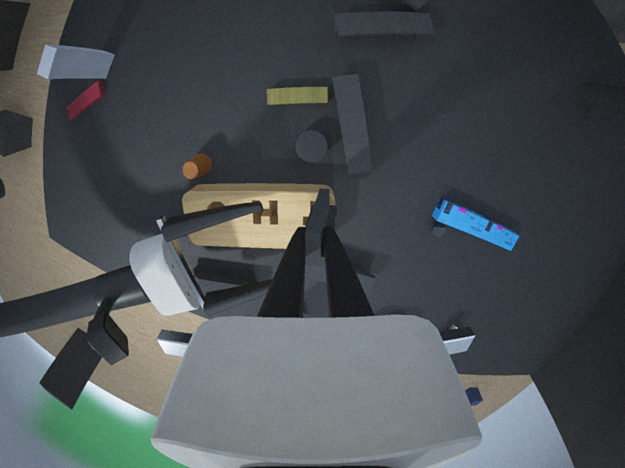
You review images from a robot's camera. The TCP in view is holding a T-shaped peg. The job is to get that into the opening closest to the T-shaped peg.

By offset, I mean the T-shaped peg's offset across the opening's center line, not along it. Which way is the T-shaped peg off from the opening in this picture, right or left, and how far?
Right, 8.5 mm

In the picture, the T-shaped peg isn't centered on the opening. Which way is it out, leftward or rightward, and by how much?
Rightward, 8.5 mm

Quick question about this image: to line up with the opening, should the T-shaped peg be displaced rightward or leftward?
It should be displaced leftward.

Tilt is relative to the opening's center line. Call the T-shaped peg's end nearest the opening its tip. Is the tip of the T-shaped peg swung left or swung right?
It's swung right.

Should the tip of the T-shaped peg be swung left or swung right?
It should be swung left.

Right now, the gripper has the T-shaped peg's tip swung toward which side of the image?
Right

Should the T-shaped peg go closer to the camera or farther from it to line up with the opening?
Farther
